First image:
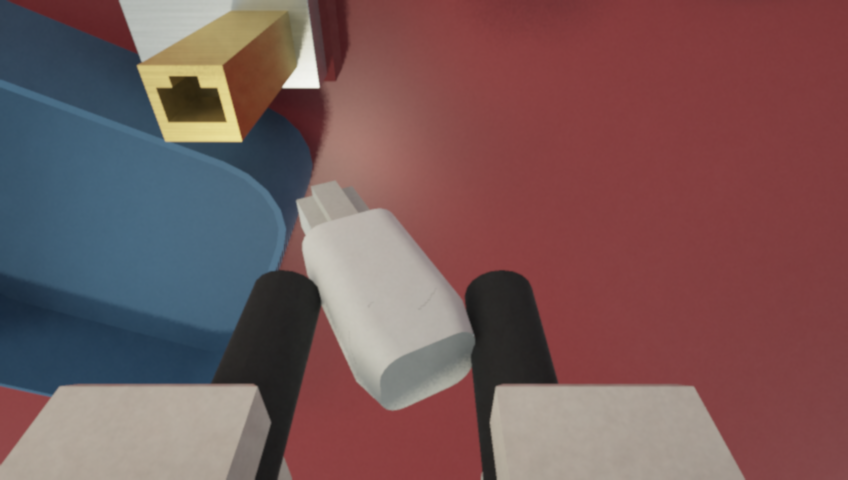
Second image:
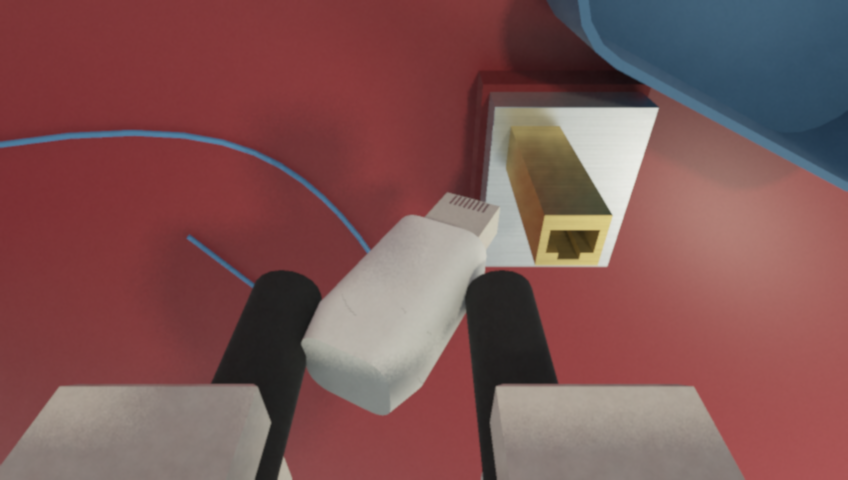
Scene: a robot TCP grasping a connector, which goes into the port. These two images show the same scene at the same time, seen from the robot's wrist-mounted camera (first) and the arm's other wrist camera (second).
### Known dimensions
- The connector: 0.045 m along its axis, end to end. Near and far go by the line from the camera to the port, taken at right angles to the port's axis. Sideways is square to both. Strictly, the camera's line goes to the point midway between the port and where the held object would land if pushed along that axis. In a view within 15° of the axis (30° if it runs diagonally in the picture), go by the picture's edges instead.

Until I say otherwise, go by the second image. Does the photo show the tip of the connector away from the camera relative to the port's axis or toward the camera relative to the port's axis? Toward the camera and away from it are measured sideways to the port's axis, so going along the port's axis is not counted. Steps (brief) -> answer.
The second image: leading end at (472, 212), port at (572, 241)
The first image: leading end at (326, 205), port at (192, 105)
Let g be the gap along the axis, d the offset away from the second image's camera, and s the offset to the right in the second image
s ≈ -19.3 mm
In the second image it looks -13.1 mm out along the axis: 0.66 g + 0.74 d + 0.09 s = -13.1
In the first image it looks 29.6 mm across the axis (down is positive): -0.97 d - 0.25 s = 29.6
Solving: g = 11.4 mm, d = -25.5 mm
Final answer: Toward
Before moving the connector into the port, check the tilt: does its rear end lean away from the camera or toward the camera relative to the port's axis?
Toward
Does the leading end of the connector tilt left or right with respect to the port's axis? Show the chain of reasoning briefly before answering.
Leading end at (472, 212)
30 mm back along its center line: (401, 304)
If it were straight, that would be at (489, 320)
The difference has a component of 78.7 px left
At about 6.17 px/mm, that's 78.7 / 6.17 = 12.8 mm
Its rear end leans asin(12.8 / 30) = 25° that way, so its leading end points right
Final answer: Right
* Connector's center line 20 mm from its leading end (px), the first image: (361, 262)
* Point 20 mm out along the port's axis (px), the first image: (143, 149)
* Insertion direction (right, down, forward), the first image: [0.00, -0.60, 0.80]
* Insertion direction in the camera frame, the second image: [0.00, -0.60, 0.80]
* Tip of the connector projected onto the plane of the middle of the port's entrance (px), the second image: (468, 183)
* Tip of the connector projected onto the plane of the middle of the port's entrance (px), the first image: (335, 177)
